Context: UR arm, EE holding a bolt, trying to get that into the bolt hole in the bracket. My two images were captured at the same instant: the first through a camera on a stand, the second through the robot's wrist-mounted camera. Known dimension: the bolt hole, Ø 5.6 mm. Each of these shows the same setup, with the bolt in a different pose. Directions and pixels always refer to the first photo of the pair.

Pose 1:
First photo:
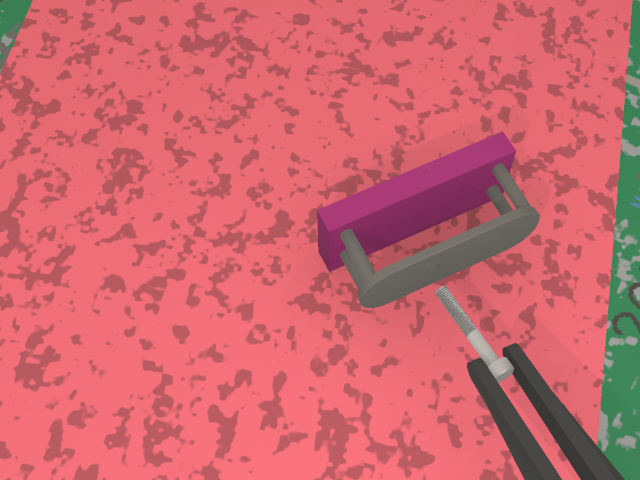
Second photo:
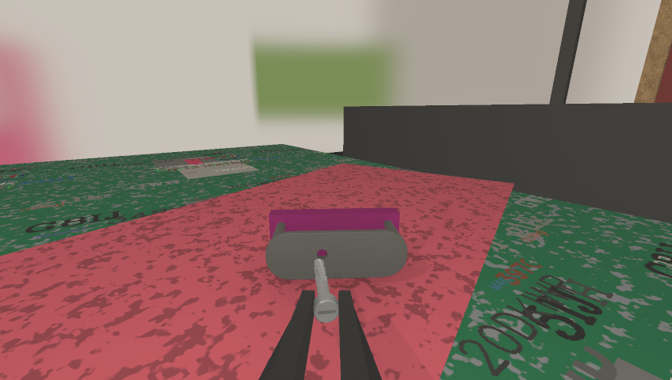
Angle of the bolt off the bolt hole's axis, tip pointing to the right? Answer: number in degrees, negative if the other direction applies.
-5.1
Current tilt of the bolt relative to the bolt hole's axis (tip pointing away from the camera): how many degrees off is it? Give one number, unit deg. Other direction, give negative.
1.0
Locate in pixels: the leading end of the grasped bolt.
(440,289)

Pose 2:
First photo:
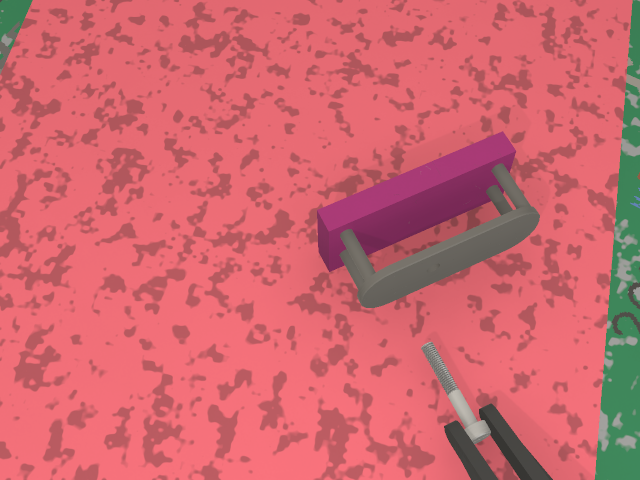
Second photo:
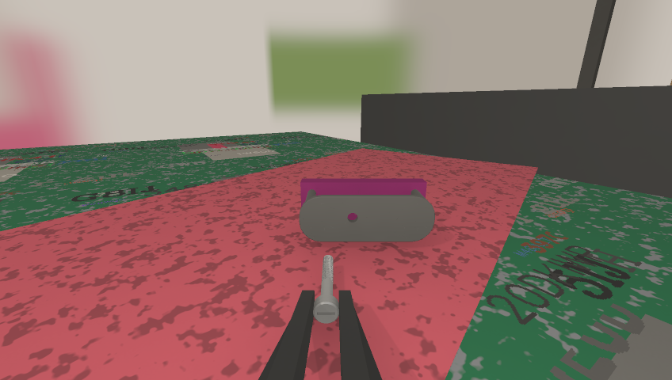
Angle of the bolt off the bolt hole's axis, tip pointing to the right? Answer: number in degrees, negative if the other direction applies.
0.0
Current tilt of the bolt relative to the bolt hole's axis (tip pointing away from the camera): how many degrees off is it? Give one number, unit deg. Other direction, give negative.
0.0
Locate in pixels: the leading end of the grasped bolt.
(426,345)
